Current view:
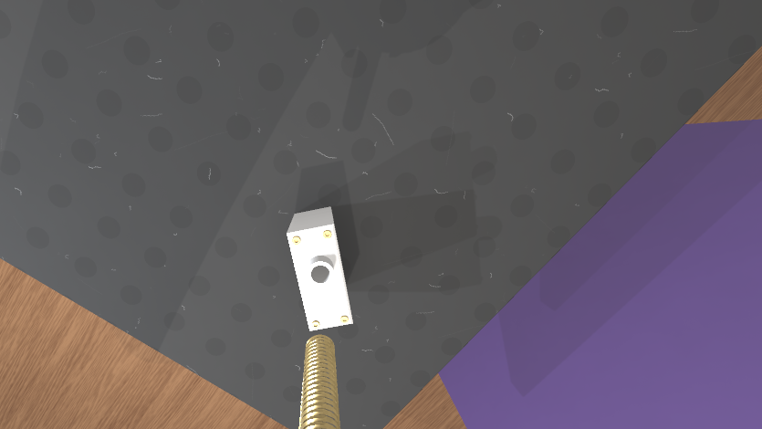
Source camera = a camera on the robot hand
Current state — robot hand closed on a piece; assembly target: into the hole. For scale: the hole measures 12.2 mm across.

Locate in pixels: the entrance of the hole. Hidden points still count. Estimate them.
(320, 274)
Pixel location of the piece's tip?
(320, 346)
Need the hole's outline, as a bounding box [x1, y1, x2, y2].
[310, 265, 330, 283]
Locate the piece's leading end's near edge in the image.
(320, 334)
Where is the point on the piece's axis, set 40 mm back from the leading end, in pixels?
(319, 427)
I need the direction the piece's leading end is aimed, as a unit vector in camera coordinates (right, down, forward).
[0.00, -0.27, 0.96]
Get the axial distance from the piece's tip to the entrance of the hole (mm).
79.2 mm
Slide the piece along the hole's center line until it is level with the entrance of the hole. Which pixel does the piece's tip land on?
(320, 274)
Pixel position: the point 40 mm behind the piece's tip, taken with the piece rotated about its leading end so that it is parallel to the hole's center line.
(319, 427)
